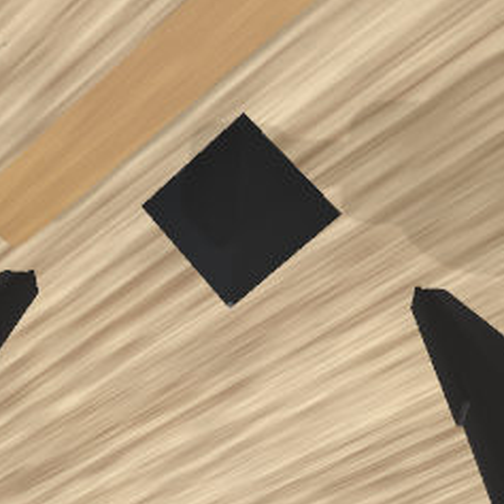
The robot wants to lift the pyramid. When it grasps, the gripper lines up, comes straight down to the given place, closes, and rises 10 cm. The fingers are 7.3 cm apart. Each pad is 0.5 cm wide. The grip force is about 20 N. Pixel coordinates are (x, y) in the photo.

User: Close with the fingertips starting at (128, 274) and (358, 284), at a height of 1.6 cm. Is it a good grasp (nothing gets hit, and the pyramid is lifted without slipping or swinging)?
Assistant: No
